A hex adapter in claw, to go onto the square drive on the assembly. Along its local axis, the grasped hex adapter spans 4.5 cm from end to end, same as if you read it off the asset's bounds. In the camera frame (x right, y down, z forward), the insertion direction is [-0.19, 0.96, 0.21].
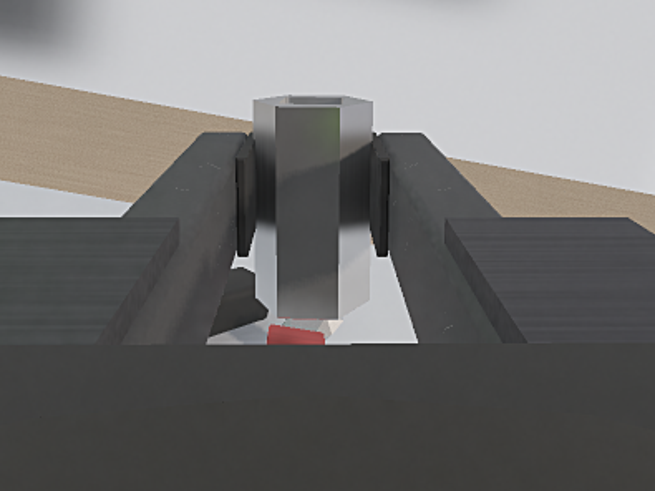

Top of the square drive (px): (296, 341)
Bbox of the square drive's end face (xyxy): [265, 323, 325, 359]
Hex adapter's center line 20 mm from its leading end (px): (312, 213)
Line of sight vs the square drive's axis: 64°
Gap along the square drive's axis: 8.1 mm
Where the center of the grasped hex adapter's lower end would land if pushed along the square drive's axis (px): (305, 332)
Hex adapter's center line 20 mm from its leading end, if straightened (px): (328, 215)

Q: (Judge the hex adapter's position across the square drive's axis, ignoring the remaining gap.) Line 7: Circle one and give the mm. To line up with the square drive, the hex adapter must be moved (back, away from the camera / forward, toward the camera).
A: Forward, toward the camera, 4.9 mm

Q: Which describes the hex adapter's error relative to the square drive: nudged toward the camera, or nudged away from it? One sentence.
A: It's nudged away from the camera.

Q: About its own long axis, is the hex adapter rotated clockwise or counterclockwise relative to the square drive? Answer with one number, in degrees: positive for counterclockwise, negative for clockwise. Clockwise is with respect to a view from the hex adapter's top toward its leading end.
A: -5

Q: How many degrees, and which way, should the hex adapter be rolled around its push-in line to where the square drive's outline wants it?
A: 5° counterclockwise.

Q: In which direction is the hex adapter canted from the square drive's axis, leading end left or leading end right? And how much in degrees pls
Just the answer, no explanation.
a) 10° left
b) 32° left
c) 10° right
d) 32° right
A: c

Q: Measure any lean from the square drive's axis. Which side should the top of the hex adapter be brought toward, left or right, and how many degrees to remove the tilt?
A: Right, 10°
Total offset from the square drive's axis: 5.2 mm
